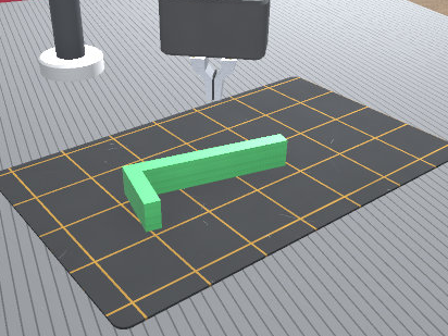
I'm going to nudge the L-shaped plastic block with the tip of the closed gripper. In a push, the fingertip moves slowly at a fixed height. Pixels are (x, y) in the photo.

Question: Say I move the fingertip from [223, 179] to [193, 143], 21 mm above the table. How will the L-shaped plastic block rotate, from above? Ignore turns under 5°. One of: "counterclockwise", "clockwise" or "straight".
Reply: counterclockwise
